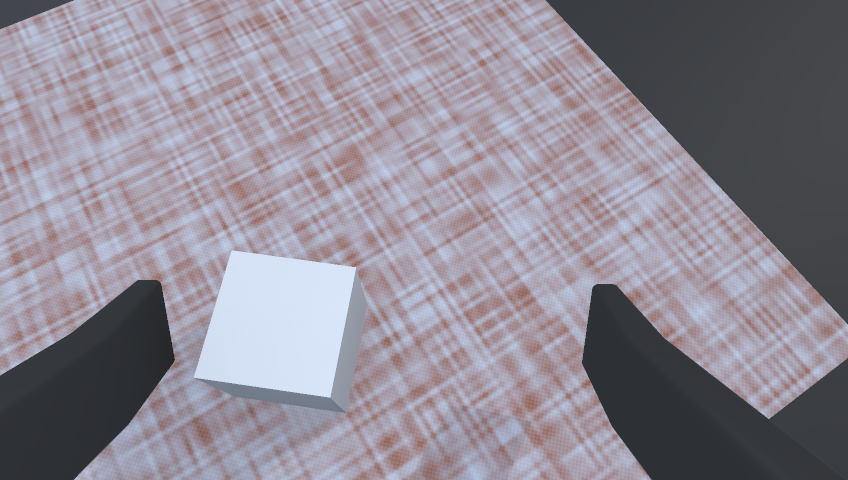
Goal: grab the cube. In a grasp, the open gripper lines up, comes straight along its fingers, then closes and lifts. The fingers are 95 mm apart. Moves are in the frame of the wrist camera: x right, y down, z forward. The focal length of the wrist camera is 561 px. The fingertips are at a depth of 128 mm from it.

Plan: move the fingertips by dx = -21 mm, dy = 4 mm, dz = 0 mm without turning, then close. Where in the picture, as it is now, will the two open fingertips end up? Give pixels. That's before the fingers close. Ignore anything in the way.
[75, 339] and [493, 342]

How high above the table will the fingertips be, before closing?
20 mm

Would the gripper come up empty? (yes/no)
no
